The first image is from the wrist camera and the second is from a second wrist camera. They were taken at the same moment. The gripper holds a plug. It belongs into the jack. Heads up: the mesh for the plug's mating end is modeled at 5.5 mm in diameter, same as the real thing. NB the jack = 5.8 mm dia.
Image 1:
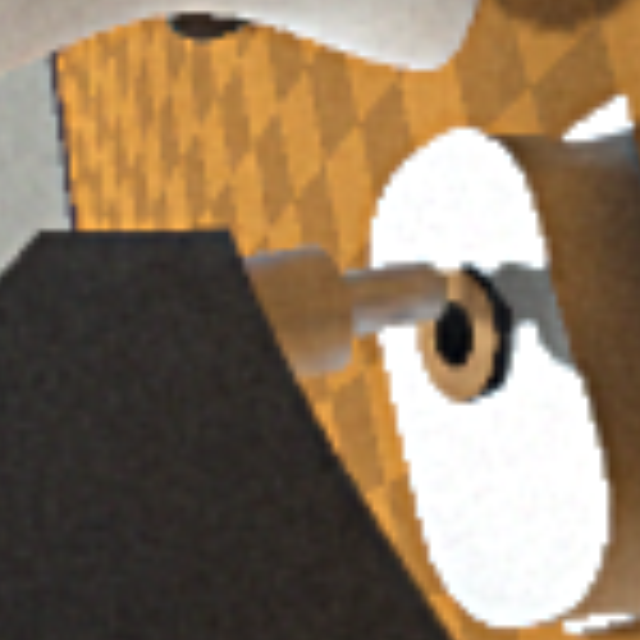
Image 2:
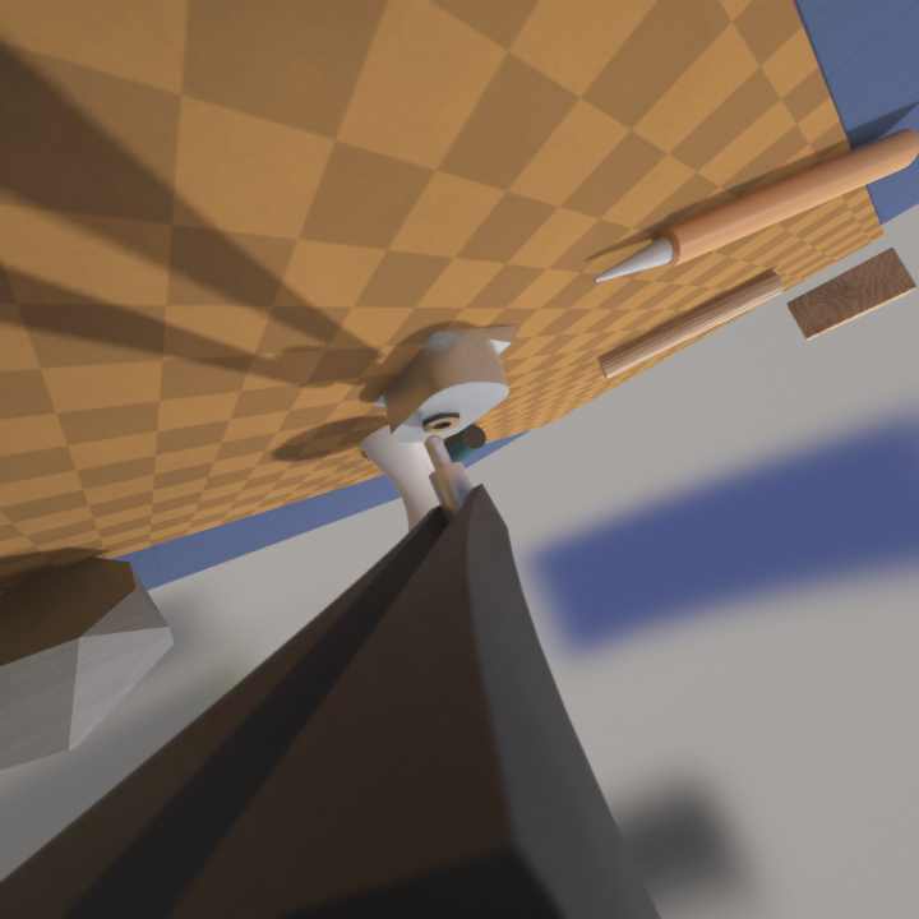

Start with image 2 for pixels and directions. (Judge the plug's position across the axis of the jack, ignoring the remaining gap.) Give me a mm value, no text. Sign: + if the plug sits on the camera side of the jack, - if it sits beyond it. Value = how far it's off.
-1.4
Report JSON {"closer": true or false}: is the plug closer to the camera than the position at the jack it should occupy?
{"closer": false}
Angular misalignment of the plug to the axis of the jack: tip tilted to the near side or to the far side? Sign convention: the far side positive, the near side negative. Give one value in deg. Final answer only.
+3
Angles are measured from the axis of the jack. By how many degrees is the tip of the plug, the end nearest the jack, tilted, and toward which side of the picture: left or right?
10° to the left
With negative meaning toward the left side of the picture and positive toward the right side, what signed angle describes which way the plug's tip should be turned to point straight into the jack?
+10°
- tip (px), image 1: (435, 287)
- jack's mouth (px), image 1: (453, 334)
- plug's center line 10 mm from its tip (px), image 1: (331, 306)
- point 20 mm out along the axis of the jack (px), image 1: (247, 337)
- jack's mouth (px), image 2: (441, 425)
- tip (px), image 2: (431, 438)
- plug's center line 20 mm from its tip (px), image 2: (457, 498)
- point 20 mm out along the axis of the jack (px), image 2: (457, 490)
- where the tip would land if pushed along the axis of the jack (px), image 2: (429, 430)
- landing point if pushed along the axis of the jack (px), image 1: (460, 287)
